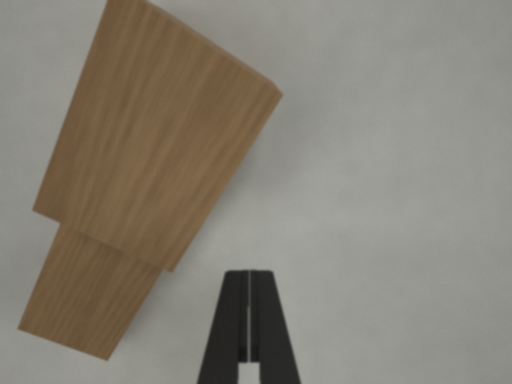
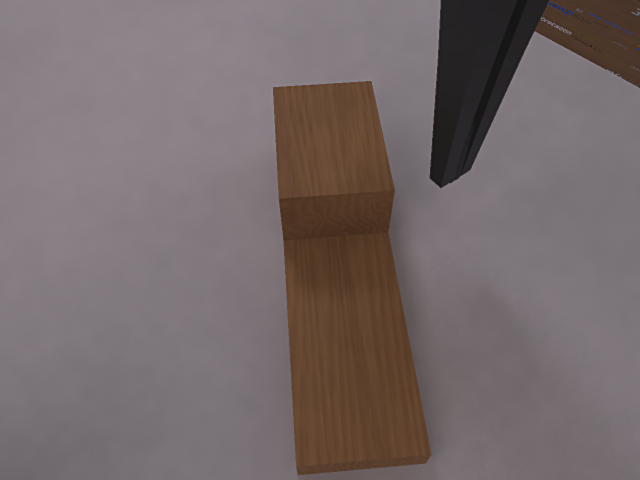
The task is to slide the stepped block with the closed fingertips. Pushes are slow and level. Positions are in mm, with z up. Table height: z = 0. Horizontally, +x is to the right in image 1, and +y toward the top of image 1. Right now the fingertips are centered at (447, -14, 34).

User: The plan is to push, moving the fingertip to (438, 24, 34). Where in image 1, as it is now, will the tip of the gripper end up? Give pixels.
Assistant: (214, 169)

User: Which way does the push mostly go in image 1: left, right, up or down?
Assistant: up

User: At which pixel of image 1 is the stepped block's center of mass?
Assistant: (142, 188)

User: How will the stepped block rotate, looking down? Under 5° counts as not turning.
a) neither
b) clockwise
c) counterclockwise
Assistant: c
